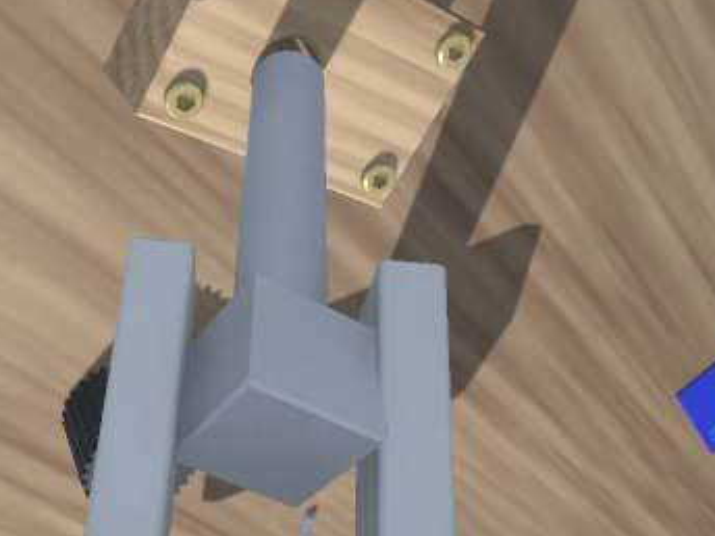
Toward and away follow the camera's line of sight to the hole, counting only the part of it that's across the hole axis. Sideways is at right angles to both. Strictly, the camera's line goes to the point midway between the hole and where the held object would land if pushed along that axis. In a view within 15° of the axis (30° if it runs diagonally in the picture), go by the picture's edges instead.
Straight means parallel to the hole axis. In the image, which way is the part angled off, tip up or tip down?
Tip up

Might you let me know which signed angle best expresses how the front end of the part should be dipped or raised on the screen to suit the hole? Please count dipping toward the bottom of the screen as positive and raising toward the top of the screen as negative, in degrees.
+26°

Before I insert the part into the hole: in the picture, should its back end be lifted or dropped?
Lifted

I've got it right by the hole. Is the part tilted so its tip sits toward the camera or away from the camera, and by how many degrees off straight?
Tip away from the camera, 10°

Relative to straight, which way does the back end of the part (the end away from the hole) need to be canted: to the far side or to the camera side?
Far side

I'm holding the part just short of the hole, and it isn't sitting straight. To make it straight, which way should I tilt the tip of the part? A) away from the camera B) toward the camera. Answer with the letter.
B

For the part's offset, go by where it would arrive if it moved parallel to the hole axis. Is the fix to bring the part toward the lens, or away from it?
Away from the lens, 1.0 mm.

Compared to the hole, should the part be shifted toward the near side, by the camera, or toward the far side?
Toward the far side, 1.0 mm.

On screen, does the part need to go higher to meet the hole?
Yes

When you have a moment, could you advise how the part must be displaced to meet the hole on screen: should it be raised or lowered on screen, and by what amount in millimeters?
Raised, 0.9 mm

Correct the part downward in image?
No
